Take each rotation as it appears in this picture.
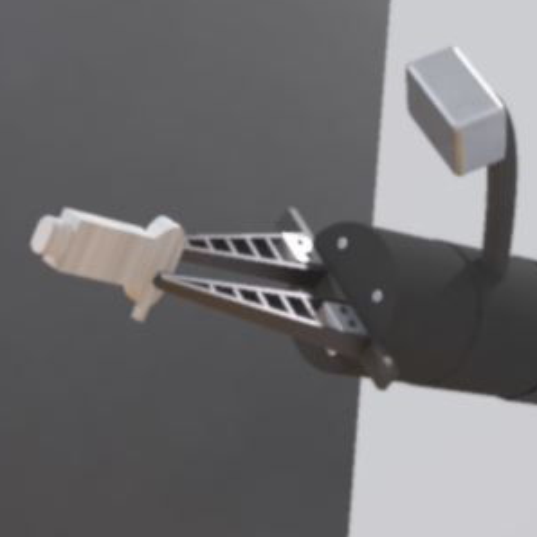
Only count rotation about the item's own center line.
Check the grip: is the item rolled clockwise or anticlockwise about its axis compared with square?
anticlockwise
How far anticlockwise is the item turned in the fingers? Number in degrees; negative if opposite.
+22
